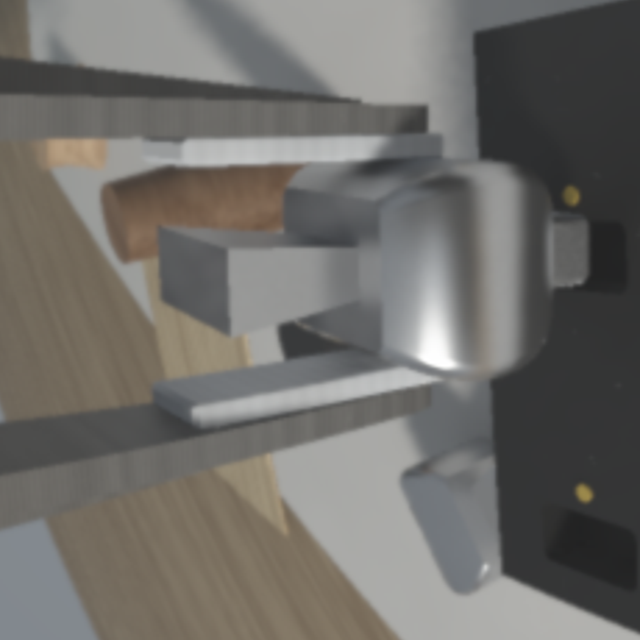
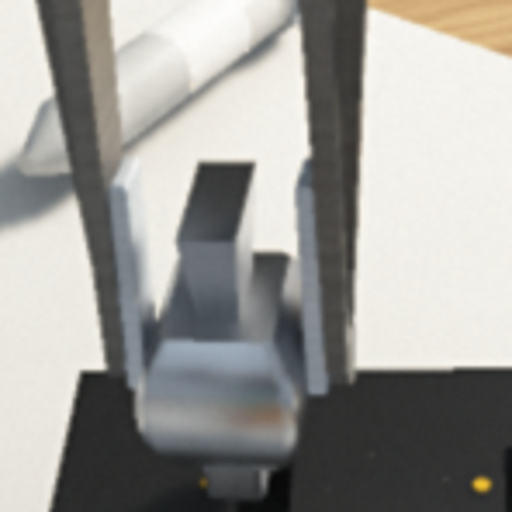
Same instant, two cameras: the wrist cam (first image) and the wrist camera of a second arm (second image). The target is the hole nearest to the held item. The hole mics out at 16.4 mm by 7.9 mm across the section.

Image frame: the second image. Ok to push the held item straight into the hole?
Not yet. Twist the held item 4° counterclockwise, as seen from its back end. Shift the held item 1.9 mm right. Then push it straight in.

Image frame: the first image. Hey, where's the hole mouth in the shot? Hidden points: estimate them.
[575, 255]

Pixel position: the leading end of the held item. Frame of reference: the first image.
[542, 241]

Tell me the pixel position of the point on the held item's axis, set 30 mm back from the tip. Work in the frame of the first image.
[291, 268]

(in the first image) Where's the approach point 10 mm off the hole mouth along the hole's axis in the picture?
[503, 264]

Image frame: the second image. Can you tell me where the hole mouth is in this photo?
[261, 485]

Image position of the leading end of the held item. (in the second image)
[243, 461]

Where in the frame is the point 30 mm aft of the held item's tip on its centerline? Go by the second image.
[223, 268]

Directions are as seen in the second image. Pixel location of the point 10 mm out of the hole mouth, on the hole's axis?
[255, 423]

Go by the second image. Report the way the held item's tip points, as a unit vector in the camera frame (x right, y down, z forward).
[0.15, 0.86, 0.49]

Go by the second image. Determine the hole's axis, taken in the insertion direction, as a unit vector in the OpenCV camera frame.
[0.15, 0.86, 0.49]

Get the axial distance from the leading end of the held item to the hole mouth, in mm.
4.3 mm

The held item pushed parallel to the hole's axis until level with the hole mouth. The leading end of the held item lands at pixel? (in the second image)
[246, 487]

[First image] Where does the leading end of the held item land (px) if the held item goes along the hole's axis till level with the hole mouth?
[571, 238]
